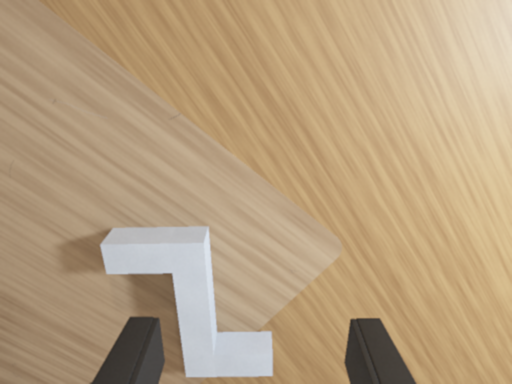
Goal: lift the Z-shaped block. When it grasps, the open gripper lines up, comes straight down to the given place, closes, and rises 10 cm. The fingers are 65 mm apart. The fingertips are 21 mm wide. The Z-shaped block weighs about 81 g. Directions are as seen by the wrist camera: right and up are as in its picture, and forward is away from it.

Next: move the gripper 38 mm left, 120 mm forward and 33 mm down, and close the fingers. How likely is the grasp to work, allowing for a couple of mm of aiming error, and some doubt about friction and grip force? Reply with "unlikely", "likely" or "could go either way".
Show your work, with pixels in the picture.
Open fingertips: (153, 314) and (246, 315)
Their height above the table: 14 mm
Way in: clear.
The fingers overlap it by 7 mm from their tips.
Width at the pads: 21 mm
Once gripped, the pads press on it head-on.
Weight: about 81 g
Center of mass: (196, 305), 5 mm horizontally from the middle of where it's gripped
The pads can hold that.
Answer: likely

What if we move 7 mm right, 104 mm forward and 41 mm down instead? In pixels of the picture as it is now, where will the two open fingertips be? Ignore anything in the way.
(215, 335) and (315, 335)

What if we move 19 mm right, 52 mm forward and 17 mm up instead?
(228, 262) and (358, 263)
